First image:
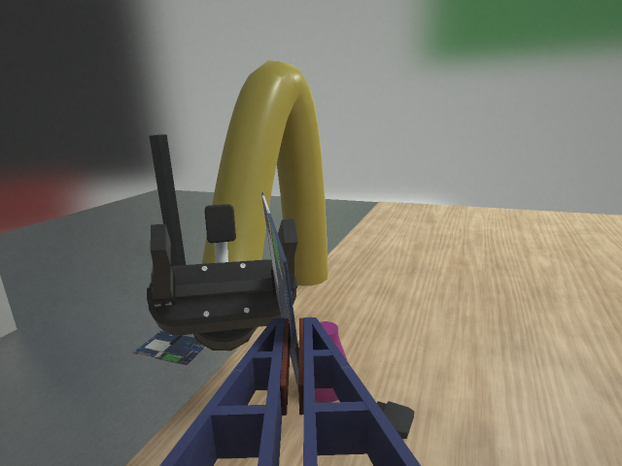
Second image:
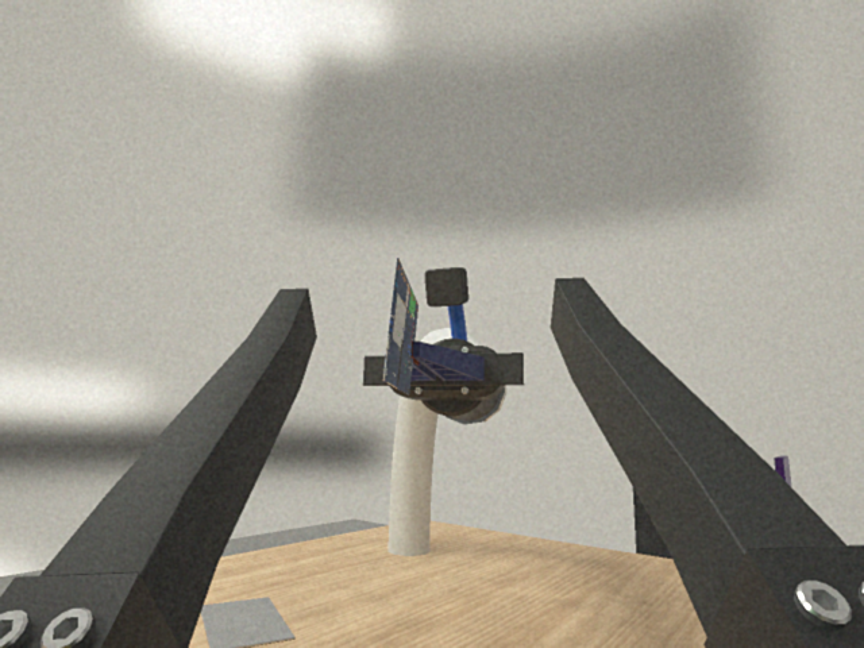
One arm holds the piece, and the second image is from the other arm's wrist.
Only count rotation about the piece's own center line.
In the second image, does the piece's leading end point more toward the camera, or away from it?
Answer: Toward
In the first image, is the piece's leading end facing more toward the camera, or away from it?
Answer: Away
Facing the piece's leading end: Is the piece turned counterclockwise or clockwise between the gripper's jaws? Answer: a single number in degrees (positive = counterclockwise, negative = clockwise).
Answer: -5
